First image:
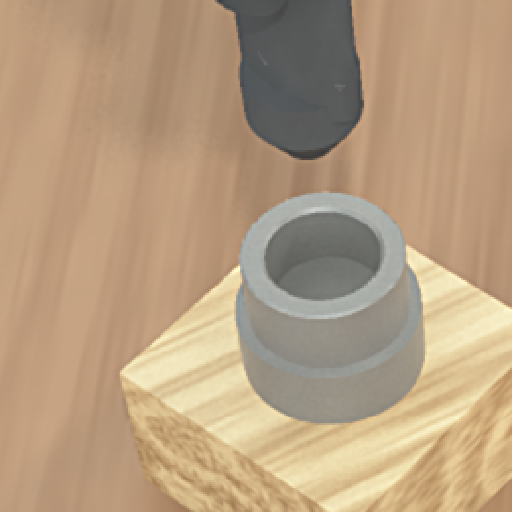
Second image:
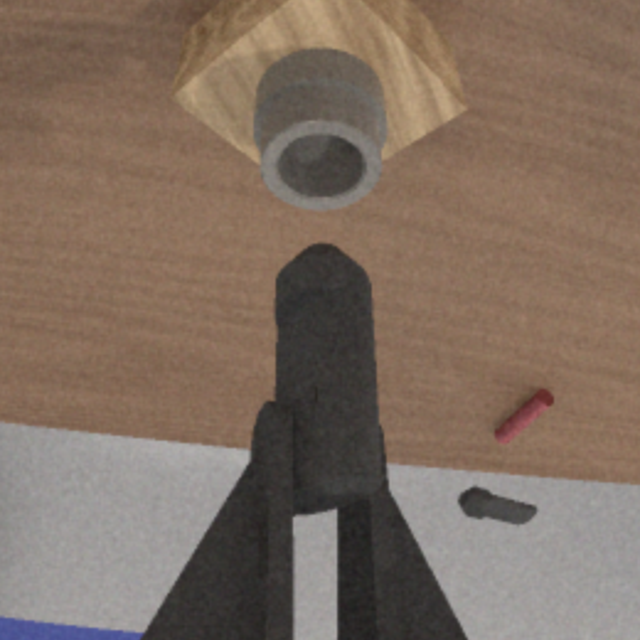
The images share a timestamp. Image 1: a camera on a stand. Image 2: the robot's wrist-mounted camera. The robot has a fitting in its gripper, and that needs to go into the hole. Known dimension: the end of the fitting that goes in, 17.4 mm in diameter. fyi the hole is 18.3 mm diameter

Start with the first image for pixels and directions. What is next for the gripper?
It's lined up and straight, so slide it straight in.
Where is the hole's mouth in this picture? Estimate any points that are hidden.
(322, 252)
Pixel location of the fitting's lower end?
(308, 139)
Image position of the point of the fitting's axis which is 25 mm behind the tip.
(293, 14)
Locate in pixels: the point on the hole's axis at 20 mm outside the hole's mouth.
(311, 164)
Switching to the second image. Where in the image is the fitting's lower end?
(322, 256)
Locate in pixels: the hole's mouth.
(320, 168)
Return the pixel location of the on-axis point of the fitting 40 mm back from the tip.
(324, 443)
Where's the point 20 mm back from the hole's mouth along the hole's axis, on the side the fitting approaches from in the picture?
(321, 236)
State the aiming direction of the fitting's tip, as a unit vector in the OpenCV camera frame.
[0.00, -0.86, 0.52]
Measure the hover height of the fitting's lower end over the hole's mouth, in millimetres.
25.3 mm
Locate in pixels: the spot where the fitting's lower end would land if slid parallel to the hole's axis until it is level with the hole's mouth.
(320, 168)
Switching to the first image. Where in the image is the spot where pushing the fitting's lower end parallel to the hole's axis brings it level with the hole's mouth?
(322, 252)
